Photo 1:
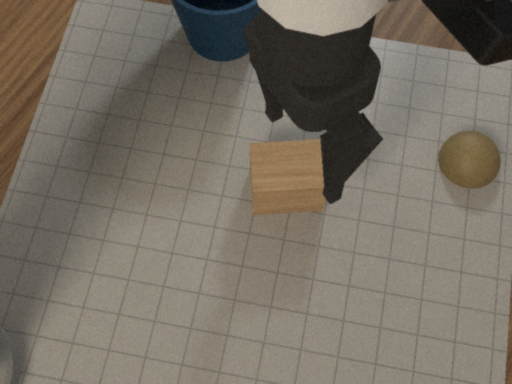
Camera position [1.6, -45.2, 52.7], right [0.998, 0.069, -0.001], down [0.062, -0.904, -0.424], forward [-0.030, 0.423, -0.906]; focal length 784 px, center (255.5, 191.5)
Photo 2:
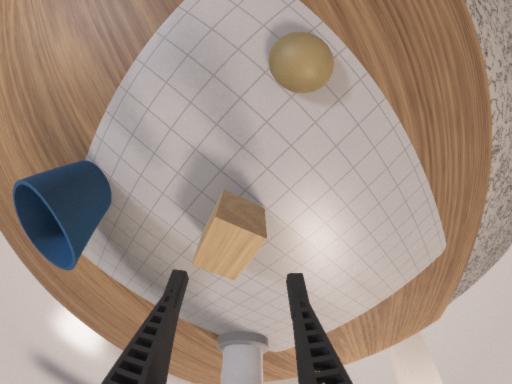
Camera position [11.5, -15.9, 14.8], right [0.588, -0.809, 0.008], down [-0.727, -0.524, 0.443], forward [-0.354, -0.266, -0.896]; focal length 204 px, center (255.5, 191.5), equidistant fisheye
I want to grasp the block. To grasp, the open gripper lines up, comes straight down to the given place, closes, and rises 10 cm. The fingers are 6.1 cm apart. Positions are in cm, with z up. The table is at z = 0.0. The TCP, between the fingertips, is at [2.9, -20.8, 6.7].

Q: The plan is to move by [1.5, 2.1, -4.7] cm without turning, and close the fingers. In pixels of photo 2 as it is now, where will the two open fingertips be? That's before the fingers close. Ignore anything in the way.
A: [188, 204] and [270, 205]

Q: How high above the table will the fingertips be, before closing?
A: 2.0 cm

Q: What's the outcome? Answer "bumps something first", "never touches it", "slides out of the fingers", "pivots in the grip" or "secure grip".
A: slides out of the fingers
